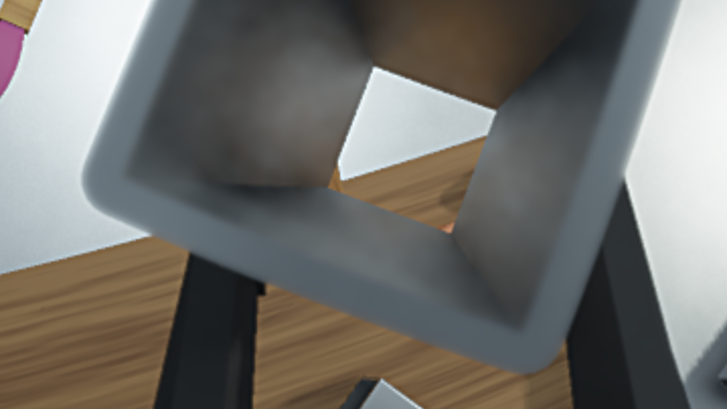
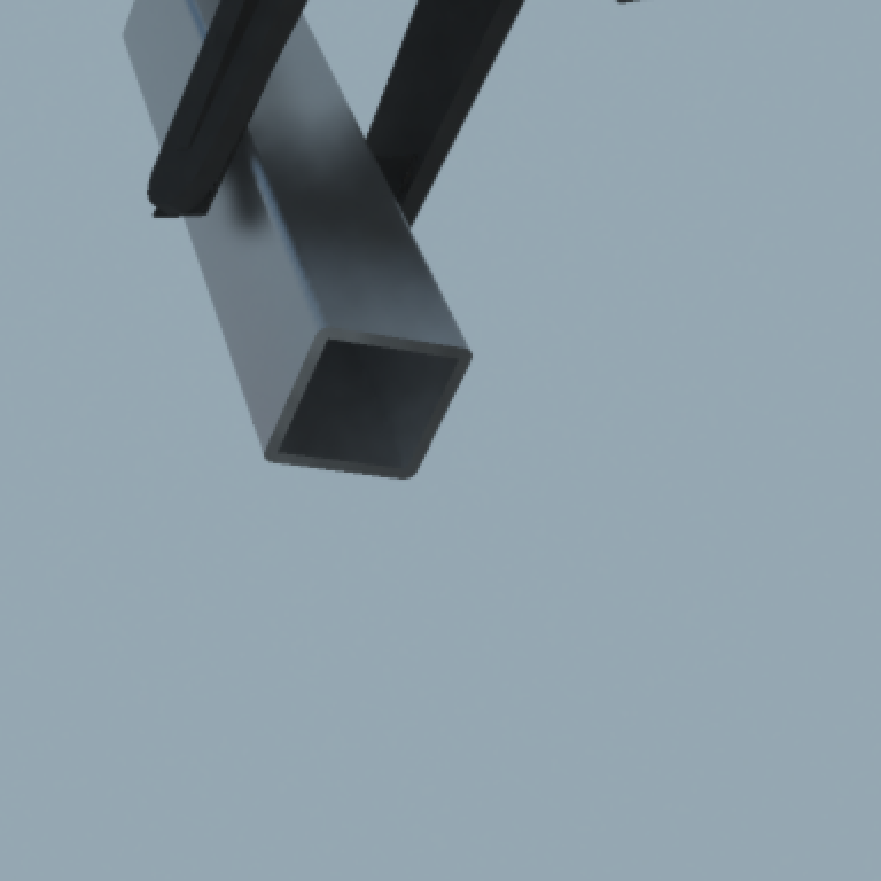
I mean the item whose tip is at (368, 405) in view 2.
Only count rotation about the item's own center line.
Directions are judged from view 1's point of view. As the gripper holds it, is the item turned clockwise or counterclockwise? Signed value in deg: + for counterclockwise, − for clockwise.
-21
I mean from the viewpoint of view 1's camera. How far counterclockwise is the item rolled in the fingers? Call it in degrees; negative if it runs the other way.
-21
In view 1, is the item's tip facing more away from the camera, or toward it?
away
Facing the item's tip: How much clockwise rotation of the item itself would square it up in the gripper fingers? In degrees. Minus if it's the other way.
21
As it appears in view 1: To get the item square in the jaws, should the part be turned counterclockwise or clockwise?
counterclockwise
